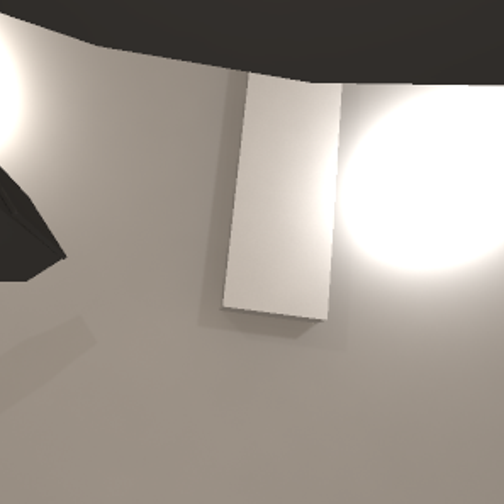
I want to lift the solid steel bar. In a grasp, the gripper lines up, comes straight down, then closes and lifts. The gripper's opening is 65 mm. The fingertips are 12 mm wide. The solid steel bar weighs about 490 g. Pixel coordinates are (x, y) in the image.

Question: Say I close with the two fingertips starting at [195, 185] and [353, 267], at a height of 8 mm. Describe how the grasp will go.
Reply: It swings in the fingers, since they grip too far from its center of mass.
